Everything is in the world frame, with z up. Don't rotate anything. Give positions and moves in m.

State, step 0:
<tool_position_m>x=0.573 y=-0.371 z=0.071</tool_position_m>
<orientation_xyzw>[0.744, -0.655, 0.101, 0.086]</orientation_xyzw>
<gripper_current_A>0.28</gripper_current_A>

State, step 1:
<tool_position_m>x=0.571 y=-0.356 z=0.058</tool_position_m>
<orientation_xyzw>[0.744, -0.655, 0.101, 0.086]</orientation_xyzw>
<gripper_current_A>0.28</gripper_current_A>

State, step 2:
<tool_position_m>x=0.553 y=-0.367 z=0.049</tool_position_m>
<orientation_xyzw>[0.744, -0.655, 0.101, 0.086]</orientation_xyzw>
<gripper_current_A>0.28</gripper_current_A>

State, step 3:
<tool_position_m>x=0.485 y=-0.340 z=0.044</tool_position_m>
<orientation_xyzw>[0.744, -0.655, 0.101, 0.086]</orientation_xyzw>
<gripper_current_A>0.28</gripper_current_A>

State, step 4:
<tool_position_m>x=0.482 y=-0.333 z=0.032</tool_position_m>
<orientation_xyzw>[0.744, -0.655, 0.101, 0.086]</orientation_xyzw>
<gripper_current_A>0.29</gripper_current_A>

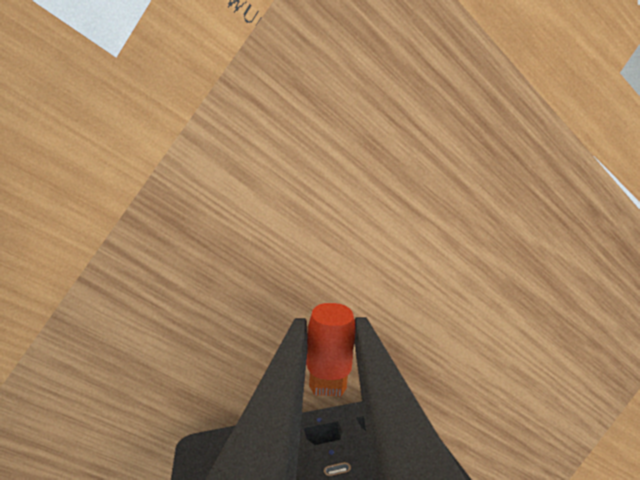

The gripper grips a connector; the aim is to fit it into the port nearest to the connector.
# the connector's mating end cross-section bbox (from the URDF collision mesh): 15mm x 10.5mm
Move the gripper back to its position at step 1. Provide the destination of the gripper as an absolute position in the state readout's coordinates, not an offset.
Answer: x=0.571 y=-0.356 z=0.058
